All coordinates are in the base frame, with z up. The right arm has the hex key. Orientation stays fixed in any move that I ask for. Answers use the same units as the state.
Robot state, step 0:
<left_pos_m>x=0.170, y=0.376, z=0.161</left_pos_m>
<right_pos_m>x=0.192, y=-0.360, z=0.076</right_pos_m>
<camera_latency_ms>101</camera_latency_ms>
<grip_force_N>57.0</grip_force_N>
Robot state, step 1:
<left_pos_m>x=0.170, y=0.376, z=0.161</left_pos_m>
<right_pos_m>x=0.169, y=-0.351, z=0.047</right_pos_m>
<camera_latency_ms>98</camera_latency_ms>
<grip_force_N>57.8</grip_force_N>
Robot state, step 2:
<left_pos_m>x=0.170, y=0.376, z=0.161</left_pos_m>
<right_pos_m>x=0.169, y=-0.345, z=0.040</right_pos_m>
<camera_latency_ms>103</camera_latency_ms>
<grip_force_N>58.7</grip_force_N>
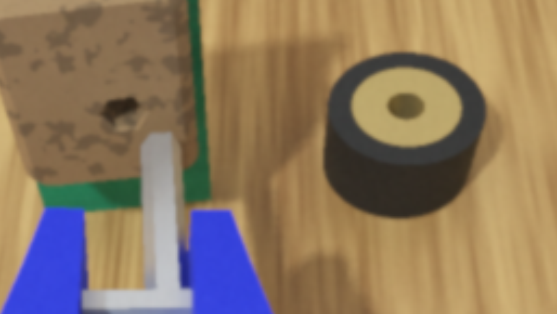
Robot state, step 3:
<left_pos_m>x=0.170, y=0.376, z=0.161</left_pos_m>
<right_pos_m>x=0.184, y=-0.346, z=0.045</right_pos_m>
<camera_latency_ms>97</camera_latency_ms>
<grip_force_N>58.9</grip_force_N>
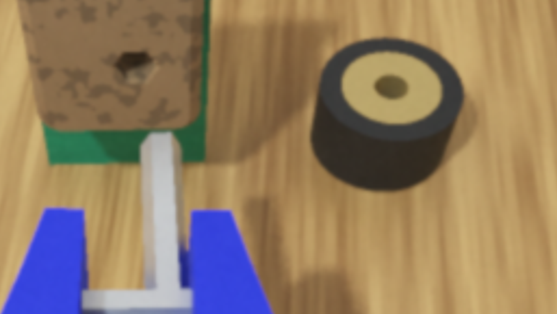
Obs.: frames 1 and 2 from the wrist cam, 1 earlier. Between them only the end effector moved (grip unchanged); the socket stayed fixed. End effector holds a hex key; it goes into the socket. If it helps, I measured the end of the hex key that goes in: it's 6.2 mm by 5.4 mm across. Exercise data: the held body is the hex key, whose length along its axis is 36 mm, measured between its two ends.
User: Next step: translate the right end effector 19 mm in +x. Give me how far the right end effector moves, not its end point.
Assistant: x=0.019, y=0.000, z=0.000
